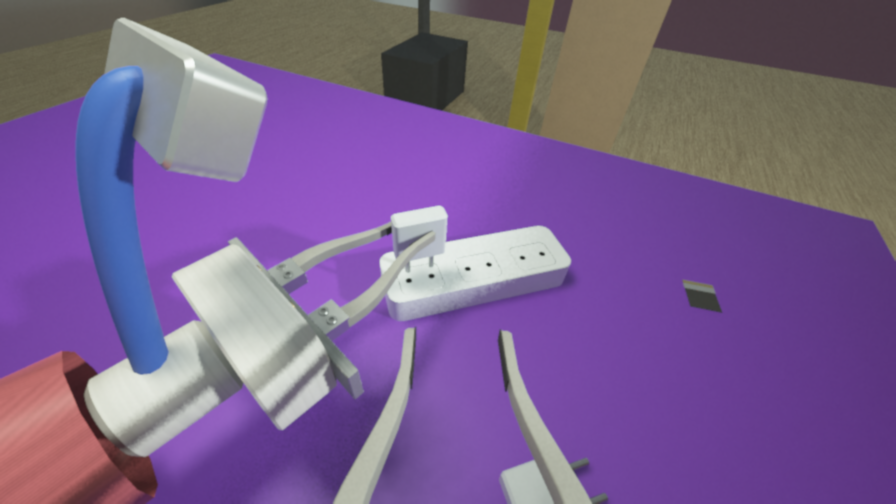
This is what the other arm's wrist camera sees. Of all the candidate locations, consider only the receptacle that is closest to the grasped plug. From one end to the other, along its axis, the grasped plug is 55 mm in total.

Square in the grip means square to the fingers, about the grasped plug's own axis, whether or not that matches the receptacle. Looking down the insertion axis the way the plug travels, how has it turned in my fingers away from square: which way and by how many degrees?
Clockwise, 27 degrees
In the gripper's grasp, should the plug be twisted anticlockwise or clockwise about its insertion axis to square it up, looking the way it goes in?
Anticlockwise
